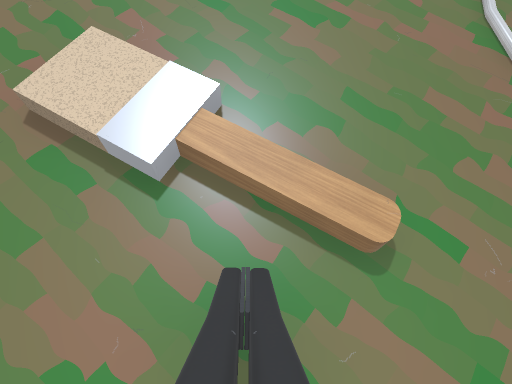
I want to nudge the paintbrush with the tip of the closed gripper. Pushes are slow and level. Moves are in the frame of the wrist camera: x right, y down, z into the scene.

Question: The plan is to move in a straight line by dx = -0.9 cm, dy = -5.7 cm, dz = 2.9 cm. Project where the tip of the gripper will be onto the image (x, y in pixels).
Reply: (226, 126)

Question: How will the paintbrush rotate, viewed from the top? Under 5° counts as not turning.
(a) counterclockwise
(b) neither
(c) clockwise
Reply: a
